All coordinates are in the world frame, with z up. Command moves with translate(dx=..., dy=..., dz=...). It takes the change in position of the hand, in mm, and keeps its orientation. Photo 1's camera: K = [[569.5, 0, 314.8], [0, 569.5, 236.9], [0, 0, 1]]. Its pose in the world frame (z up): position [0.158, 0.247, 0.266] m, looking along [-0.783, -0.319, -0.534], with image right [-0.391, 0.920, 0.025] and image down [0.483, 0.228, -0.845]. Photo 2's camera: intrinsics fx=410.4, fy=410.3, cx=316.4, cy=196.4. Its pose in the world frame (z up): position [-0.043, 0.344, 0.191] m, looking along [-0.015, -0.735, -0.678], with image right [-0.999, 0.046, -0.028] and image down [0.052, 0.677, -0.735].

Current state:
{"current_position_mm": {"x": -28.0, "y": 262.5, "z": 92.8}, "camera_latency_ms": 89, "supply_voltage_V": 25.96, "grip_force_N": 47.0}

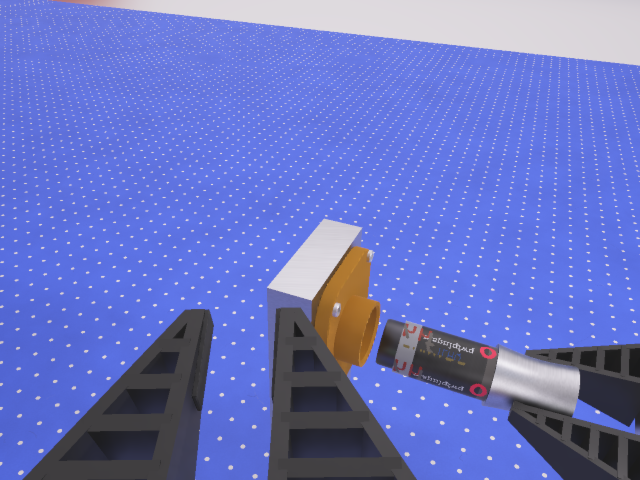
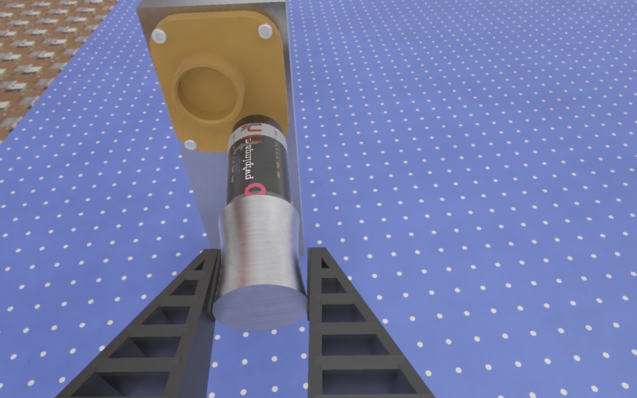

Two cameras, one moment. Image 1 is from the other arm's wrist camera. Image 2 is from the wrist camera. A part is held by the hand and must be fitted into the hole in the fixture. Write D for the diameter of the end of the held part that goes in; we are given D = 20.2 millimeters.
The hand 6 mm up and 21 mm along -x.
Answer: translate(dx=-21.0, dy=0.0, dz=6.0)

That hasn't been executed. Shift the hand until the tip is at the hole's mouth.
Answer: translate(dx=16.7, dy=-1.2, dz=16.9)
